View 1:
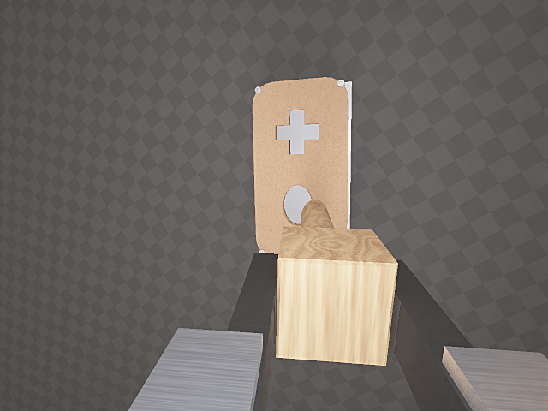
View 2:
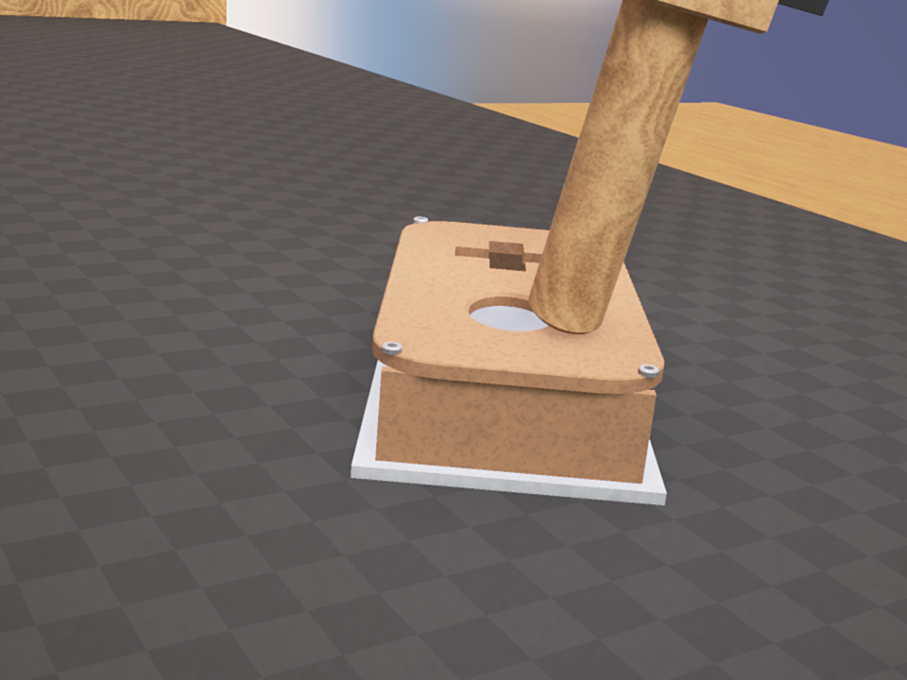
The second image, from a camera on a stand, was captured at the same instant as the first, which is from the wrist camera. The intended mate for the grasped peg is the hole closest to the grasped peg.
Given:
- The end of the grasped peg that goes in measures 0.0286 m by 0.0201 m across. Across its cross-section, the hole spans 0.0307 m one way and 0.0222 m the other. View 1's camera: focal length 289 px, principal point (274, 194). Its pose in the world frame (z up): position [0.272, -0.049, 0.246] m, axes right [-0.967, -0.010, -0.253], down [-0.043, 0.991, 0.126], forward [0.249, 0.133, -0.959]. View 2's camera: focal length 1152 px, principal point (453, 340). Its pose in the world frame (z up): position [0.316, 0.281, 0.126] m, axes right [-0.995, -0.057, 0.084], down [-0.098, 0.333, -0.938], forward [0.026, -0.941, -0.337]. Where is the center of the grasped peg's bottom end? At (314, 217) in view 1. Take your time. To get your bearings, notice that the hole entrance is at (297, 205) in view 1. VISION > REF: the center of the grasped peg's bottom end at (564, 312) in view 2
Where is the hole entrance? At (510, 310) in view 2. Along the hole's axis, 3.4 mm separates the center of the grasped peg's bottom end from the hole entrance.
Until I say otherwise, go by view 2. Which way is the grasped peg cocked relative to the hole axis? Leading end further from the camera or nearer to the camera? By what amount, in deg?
4° further

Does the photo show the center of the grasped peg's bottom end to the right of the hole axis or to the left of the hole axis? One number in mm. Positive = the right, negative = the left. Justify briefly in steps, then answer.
Leading end at (564, 312), hole at (510, 310)
Gap along the axis ≈ 3.4 mm
Pushed straight in, it lands at (562, 325)
Its miss has a component of 53.7 px to the right
Scale that way ≈ 3.8 px/mm
Offset = 53.7 / 3.8 = 14.1 mm
=> 14.1

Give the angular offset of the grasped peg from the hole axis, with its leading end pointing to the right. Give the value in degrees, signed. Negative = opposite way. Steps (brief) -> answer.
Leading end at (564, 312)
50 mm back along its center line: (625, 129)
If it were straight, that would be at (588, 119)
The difference has a component of 37.4 px to the right
At about 4.13 px/mm, that's 37.4 / 4.13 = 9.1 mm
Its back end leans asin(9.1 / 50) = 10° that way, so its leading end points to the left
=> -10

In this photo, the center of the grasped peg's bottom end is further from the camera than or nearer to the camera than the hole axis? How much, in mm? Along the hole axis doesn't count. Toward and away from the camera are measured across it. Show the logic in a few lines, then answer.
View 2: leading end at (564, 312), hole at (510, 310)
View 1: leading end at (314, 217), hole at (297, 205)
Let g be the gap along the axis, d the offset away from view 2's camera, and s the offset to the right in view 2
s ≈ 14.1 mm
In view 2 it looks 1.0 mm out along the axis: 0.95 g + 0.31 d - 0.01 s = 1.0
In view 1 it looks -3.4 mm out along the axis: 0.24 g - 0.71 d - 0.66 s = -3.4
Solving: g = 3.5 mm, d = -7.1 mm
=> 7.1 mm nearer

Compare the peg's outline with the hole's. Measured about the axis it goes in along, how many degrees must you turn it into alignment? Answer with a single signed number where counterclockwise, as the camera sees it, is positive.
+3 degrees

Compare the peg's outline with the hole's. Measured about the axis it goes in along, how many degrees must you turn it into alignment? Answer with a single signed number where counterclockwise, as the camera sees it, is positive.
+3 degrees
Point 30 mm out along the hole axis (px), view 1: (289, 212)
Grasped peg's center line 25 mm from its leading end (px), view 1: (316, 228)
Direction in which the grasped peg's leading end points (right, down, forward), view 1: [0.08, -0.21, 0.97]
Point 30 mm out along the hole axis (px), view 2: (522, 200)
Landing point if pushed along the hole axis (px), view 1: (315, 216)

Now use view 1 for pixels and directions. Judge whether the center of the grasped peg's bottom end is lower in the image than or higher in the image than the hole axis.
Lower

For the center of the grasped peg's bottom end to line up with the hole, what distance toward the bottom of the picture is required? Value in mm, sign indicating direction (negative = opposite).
-7.9
